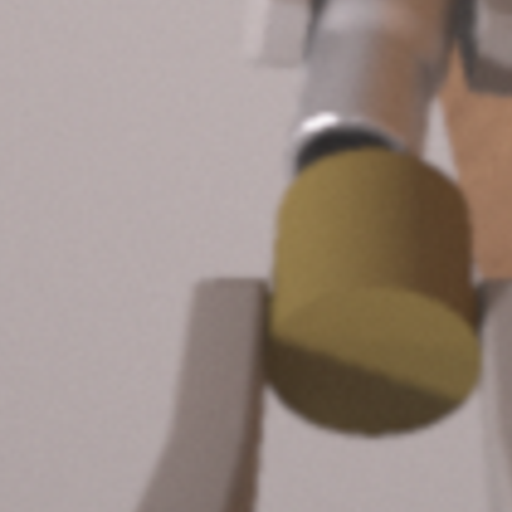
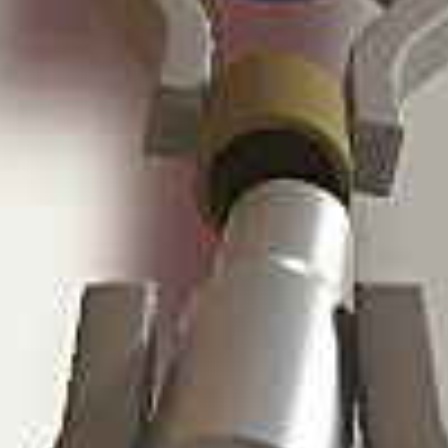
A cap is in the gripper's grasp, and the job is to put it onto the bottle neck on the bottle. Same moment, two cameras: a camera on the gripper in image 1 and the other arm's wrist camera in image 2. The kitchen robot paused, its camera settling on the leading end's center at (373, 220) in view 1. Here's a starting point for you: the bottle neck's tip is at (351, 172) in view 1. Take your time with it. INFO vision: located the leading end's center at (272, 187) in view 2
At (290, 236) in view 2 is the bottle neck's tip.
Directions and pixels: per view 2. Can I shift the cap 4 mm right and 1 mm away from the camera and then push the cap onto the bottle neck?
No. Swing the cap's tail end 7 deg right, pivoting on its leading end. Then make that move, and push it straight on.

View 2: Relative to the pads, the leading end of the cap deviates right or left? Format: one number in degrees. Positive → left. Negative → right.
0
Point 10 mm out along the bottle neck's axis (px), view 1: (338, 241)
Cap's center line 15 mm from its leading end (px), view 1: (373, 339)
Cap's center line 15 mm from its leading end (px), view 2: (273, 127)
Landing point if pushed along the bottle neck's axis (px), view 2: (264, 221)
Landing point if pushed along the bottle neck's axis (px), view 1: (382, 168)

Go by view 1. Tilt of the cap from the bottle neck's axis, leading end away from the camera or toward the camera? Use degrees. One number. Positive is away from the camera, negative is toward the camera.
1
